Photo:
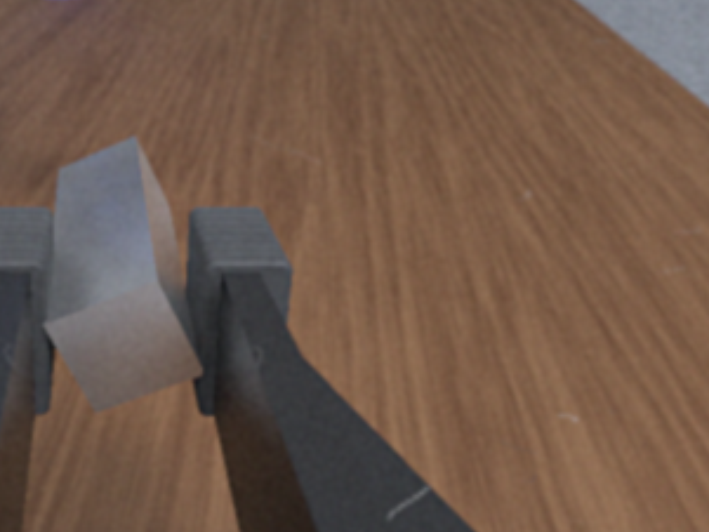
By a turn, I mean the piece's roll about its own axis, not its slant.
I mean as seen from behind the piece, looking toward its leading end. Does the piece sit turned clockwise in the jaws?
no

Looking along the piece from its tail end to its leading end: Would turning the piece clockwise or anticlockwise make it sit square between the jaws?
clockwise

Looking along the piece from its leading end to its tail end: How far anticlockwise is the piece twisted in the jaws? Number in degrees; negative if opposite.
-25

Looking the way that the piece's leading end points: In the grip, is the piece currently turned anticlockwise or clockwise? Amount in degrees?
25 deg anticlockwise
